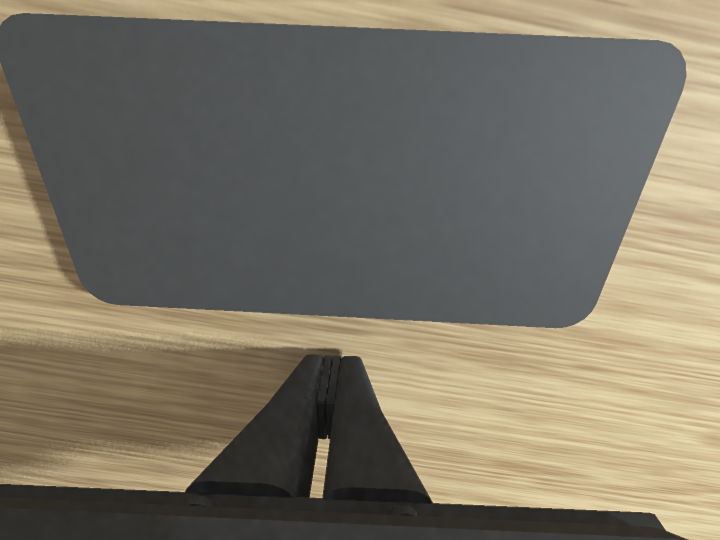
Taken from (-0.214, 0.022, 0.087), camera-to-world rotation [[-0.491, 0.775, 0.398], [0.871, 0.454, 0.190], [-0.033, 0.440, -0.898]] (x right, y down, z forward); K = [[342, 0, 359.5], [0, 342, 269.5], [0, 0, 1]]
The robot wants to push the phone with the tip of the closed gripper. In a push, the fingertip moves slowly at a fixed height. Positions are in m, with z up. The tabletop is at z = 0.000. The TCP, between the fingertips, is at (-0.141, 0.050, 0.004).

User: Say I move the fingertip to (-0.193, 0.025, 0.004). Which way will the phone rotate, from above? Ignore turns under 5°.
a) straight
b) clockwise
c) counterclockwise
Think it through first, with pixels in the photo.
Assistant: The push goes from (333, 372) to (339, 193).
In the photo, it goes mostly up.
The center of mass is at (337, 193).
The push's line passes through the center of mass.
Pushing up, through the center of mass, slides it with almost no turn.
Answer: a

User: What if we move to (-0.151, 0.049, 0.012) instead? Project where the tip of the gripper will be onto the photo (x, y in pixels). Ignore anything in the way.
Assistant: (341, 368)
